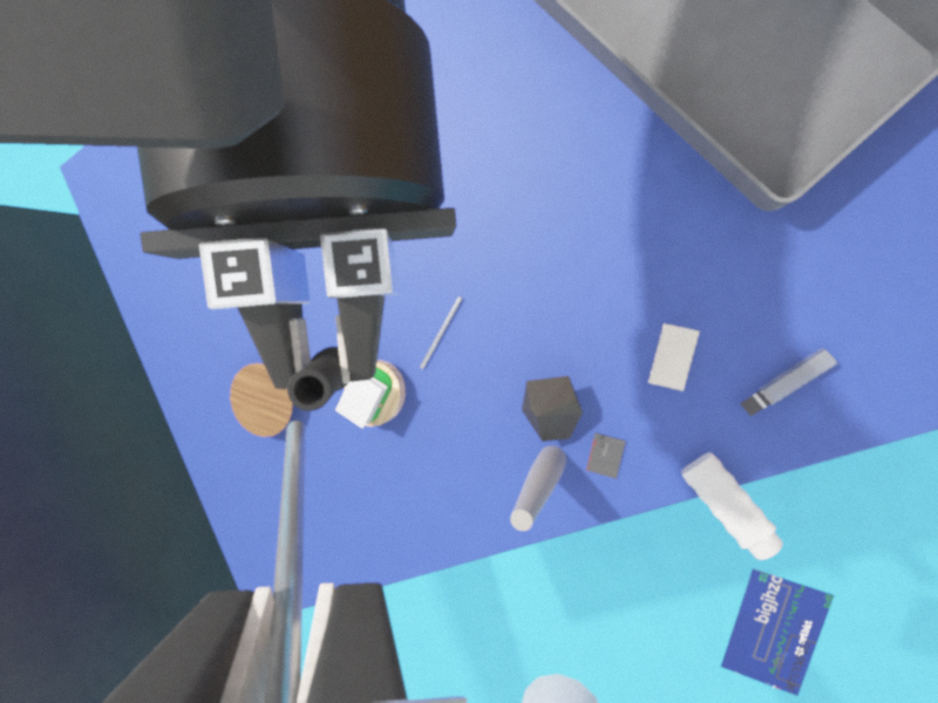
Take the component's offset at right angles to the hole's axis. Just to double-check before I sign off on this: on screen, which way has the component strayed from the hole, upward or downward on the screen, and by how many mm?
Downward, 5.8 mm
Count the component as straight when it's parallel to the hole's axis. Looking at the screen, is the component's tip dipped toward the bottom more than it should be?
No
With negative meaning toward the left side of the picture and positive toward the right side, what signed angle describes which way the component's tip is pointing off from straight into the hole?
-11°
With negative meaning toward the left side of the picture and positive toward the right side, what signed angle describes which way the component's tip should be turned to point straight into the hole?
+11°
